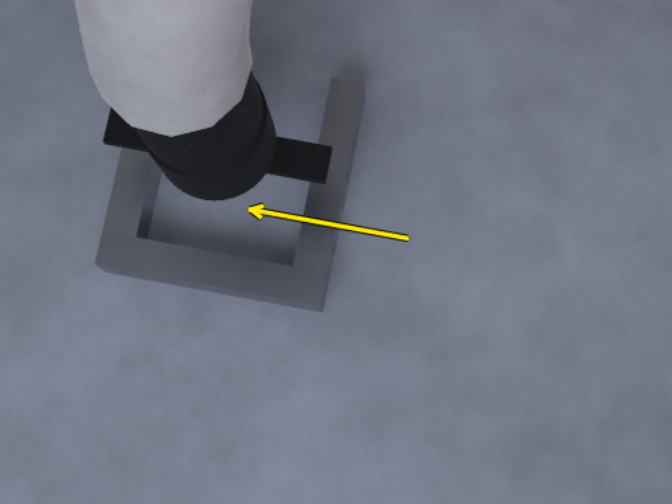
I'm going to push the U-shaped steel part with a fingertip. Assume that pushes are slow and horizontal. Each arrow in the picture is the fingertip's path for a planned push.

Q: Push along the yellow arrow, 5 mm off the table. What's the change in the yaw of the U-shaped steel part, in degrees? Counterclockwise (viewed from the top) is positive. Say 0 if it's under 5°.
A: 0
